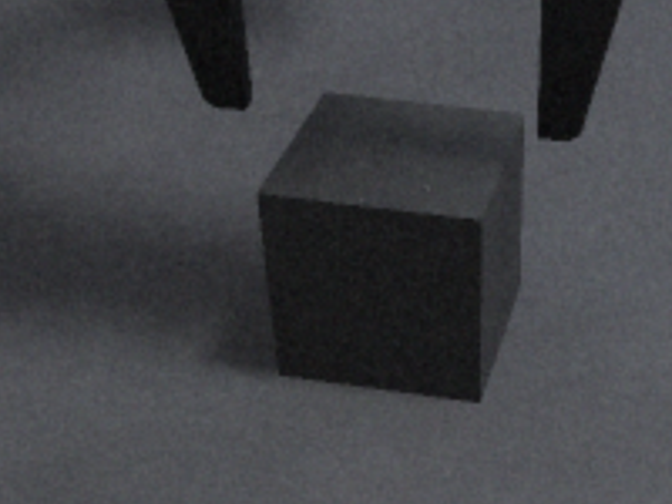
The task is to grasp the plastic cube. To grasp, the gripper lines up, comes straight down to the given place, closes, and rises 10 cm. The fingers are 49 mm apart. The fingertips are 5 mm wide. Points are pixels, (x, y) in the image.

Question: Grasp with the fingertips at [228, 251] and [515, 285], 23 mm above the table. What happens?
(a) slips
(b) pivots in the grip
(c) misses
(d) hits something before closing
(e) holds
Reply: e
